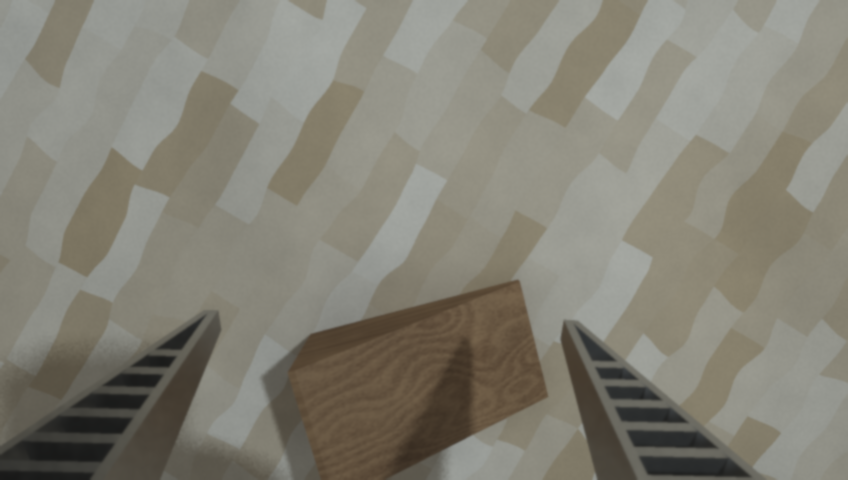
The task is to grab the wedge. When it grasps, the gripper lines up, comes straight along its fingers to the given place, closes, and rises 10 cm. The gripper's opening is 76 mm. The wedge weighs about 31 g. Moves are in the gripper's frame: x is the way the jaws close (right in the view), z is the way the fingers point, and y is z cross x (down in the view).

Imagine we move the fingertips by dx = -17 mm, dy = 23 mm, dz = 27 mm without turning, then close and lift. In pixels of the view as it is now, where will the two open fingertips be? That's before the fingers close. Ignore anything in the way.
(198, 326) and (469, 334)

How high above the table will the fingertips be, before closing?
23 mm

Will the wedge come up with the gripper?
No.

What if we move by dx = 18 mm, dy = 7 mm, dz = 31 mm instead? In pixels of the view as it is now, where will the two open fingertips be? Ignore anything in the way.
(325, 273) and (600, 281)

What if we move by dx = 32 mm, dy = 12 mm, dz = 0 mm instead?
(365, 364) and (690, 373)

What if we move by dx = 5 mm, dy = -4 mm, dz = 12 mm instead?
(255, 274) and (575, 283)

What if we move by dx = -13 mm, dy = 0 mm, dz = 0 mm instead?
(159, 318) and (502, 327)

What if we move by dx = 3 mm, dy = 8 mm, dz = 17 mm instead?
(255, 307) and (553, 316)

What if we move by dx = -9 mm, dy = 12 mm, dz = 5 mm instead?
(195, 348) and (513, 357)

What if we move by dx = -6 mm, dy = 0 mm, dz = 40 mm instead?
(241, 235) and (511, 243)
